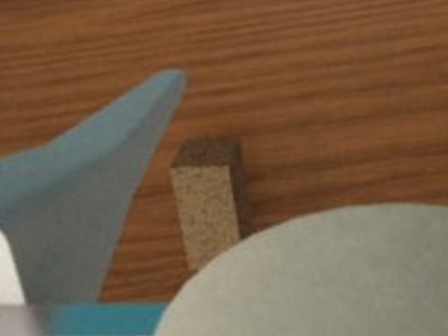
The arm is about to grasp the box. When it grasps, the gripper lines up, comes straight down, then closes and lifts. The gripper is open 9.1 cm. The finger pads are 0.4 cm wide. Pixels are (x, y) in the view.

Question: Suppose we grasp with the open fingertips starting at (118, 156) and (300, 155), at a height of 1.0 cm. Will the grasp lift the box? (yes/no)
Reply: yes
